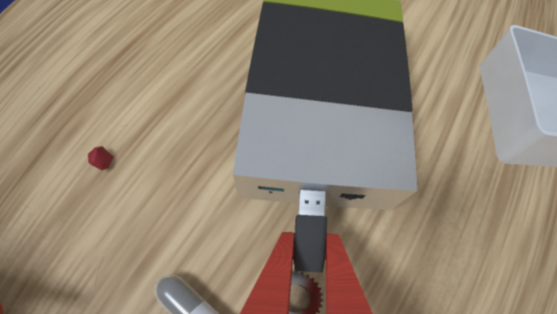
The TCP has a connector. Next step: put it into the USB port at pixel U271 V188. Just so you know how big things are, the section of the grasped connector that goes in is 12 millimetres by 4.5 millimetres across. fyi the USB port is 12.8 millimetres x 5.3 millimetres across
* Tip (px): [313, 190]
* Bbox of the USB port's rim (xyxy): [257, 185, 284, 191]
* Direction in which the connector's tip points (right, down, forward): [0.05, -0.94, 0.35]
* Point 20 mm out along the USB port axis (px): [267, 229]
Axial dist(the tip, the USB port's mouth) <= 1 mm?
Yes
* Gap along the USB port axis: 0.5 mm
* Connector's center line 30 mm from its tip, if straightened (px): [309, 253]
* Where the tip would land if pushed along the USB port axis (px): [313, 189]
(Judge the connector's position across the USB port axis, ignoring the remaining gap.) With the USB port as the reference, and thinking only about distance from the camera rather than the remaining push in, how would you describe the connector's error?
Closer to the camera than the target
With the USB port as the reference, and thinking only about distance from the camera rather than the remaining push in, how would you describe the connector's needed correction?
Further from the camera
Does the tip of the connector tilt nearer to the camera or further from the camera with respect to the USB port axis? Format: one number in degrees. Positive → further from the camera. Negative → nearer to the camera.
-10
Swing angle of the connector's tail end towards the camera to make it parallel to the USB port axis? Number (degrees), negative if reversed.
10
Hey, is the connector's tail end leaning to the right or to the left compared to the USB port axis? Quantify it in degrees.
0 degrees
